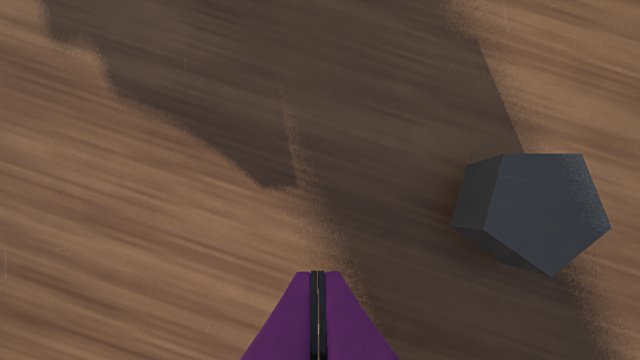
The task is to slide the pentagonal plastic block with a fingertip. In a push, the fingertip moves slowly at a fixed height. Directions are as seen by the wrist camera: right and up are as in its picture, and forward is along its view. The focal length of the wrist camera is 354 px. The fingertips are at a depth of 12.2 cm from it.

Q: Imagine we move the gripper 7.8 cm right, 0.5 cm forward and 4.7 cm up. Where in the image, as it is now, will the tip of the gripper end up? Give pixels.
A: [536, 147]

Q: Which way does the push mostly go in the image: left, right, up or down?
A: right

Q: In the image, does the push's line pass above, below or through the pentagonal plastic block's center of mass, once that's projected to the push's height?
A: Above it

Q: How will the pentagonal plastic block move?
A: It slides, and turns clockwise by about 40° (seen from above).

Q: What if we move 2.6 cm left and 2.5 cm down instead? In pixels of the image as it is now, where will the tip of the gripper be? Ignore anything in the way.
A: [241, 353]

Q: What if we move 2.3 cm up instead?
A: [317, 213]
